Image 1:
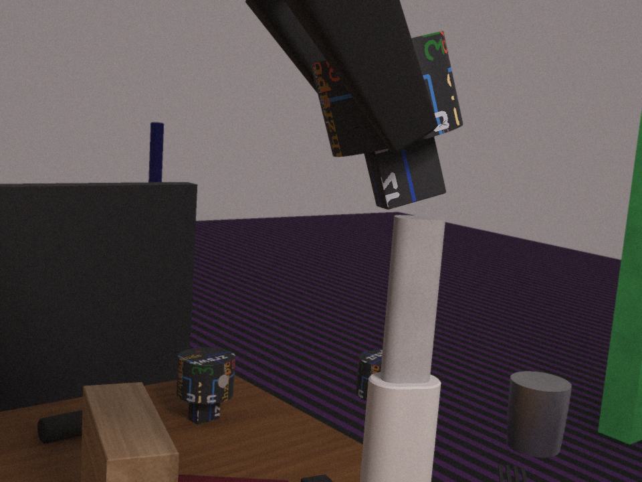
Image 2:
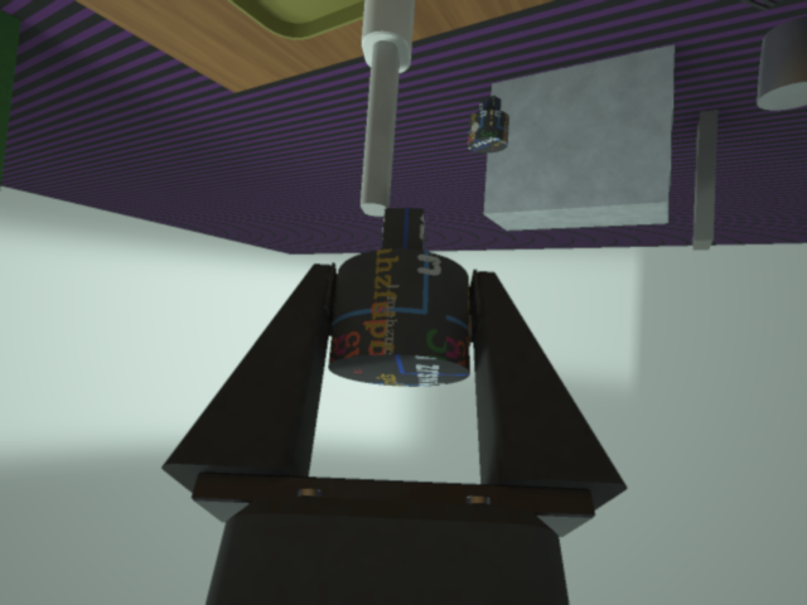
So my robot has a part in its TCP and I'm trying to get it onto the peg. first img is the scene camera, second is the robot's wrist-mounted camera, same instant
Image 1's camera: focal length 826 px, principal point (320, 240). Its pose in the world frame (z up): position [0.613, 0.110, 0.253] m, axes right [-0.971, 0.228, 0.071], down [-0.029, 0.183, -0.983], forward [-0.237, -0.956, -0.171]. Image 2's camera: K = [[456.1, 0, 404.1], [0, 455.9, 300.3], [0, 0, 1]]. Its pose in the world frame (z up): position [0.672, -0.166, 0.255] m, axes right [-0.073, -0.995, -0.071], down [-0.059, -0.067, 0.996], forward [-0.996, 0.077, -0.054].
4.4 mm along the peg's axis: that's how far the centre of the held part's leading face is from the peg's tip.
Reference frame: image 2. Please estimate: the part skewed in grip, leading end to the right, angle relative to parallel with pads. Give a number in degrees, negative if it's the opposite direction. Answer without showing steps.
0
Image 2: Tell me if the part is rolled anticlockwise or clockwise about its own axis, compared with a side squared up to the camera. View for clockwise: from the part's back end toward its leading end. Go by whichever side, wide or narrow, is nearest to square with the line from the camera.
Anticlockwise
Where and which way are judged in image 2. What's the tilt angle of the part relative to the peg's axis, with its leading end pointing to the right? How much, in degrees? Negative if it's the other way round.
-1
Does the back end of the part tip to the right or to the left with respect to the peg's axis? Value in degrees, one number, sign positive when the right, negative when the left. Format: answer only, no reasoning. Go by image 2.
1
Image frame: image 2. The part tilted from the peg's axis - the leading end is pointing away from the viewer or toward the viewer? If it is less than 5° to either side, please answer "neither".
Away
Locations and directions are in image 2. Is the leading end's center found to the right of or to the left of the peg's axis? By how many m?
0.0109 m right
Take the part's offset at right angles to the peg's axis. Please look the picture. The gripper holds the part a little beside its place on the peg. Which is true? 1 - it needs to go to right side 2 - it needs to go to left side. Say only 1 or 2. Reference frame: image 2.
2
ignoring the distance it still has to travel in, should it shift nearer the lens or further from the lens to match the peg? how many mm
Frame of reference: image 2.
further from the lens, 0.9 mm
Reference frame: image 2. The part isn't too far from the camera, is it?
No, it isn't.
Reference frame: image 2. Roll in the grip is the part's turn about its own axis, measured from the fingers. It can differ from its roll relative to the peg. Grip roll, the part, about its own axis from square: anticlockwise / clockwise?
Anticlockwise
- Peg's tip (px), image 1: (419, 217)
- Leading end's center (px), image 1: (411, 199)
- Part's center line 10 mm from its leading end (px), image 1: (404, 171)
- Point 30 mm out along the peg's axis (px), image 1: (428, 124)
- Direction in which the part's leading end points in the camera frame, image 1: [0.24, 0.95, 0.19]
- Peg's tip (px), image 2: (374, 210)
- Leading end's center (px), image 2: (405, 224)
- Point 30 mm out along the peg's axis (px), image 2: (368, 297)
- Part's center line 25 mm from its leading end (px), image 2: (402, 292)
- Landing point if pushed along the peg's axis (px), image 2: (406, 212)
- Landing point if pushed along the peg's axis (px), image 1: (409, 212)
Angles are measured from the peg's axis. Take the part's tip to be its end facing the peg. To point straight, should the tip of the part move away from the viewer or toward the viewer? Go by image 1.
toward
